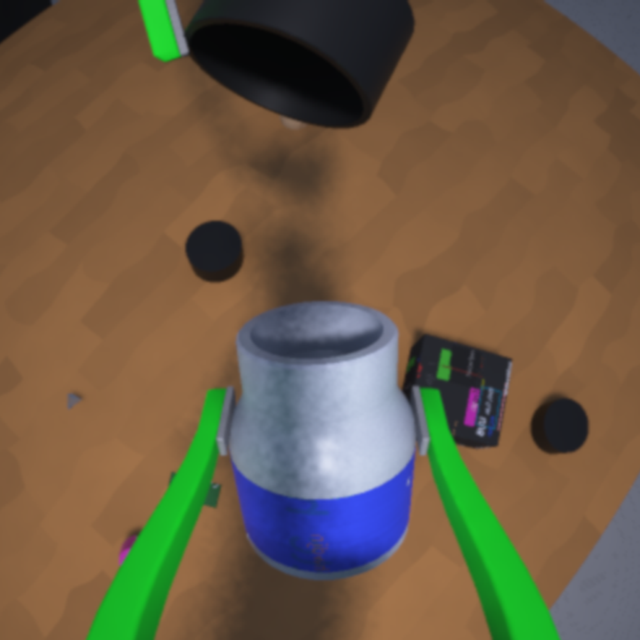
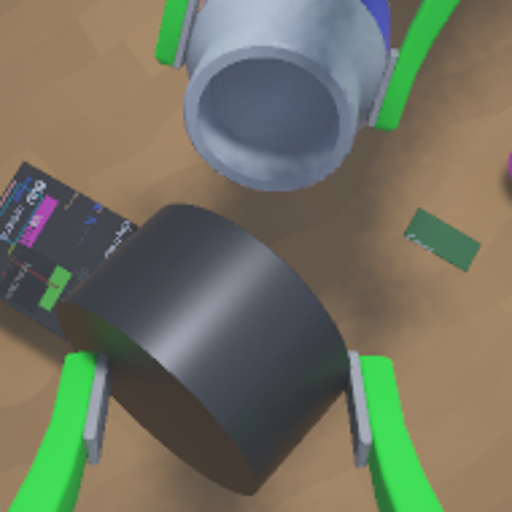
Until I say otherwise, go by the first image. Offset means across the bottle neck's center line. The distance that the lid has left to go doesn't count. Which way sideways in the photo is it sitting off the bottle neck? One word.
left
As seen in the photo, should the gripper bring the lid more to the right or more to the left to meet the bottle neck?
It should bring it more to the right.
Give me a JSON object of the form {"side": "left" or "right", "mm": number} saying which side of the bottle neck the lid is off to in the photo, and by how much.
{"side": "left", "mm": 6.7}
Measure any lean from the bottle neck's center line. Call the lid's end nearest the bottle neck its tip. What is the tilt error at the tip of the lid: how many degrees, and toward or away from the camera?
21° toward the camera
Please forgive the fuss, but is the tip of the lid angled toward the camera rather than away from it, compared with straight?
Yes
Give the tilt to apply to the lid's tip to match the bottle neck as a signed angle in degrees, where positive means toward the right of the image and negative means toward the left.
+28°
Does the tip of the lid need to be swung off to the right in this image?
Yes.
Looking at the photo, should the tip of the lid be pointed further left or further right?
It should be pointed further right.
